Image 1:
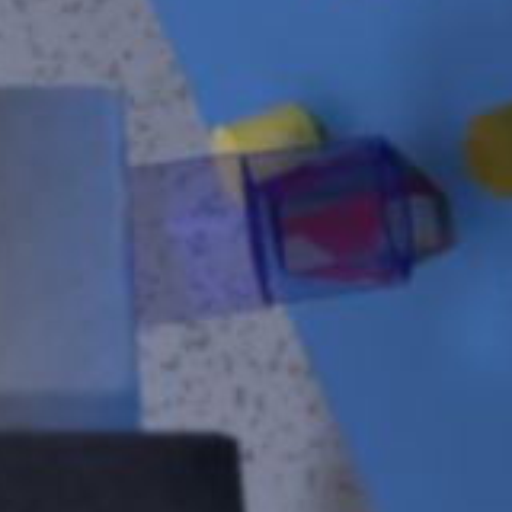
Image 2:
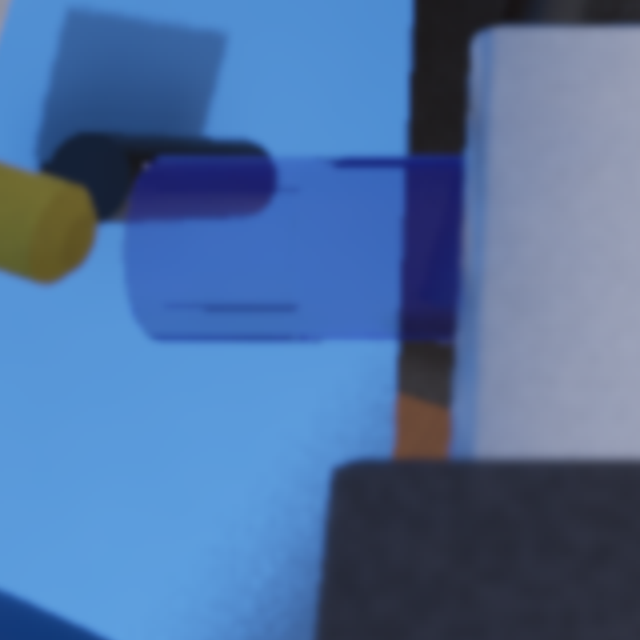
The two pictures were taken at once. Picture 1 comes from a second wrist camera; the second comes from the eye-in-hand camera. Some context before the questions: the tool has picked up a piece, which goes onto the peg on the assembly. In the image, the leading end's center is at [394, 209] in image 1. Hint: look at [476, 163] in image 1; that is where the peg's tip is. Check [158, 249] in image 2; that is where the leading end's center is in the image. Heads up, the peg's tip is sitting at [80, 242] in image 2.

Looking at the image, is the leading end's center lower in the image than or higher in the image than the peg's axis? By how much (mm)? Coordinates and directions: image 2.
1.2 mm higher
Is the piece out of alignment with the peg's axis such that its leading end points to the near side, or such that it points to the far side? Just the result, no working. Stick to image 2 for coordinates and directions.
Near side
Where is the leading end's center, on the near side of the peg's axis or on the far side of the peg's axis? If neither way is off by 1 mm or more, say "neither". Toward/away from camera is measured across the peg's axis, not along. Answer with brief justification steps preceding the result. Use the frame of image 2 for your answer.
Image 2: leading end at [158, 249], peg at [80, 242]
Image 1: leading end at [394, 209], peg at [476, 163]
Let g be the gap along the axis, d the offset away from image 2's camera, and s the offset downward in image 2
s ≈ -1.2 mm
In image 2 it looks 4.9 mm out along the axis: 0.88 g + 0.48 d = 4.9
In image 1 it looks 1.2 mm across the axis (down is positive): -0.84 d + 0.54 s = 1.2
Solving: g = 6.8 mm, d = -2.2 mm
So: Near side
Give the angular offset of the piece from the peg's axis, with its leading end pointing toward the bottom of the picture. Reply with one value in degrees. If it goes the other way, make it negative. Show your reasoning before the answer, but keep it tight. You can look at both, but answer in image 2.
Leading end at [158, 249]
20 mm back along its center line: [452, 249]
If it were straight, that would be at [431, 338]
The difference has a component of 91.6 px toward the top of the picture
At about 15.71 px/mm, that's 91.6 / 15.71 = 5.8 mm
Its back end leans asin(5.8 / 20) = 17° that way, so its leading end points toward the bottom of the picture
So: 17
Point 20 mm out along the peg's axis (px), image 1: [247, 246]
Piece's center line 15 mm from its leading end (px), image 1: [205, 237]
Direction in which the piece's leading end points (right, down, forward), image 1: [0.99, -0.15, -0.05]
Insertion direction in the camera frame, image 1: [0.93, -0.31, 0.20]
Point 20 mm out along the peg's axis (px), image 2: [341, 328]
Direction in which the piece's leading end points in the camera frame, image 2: [-0.99, 0.01, 0.15]
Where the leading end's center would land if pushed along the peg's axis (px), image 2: [70, 220]
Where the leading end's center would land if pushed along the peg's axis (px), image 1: [469, 182]
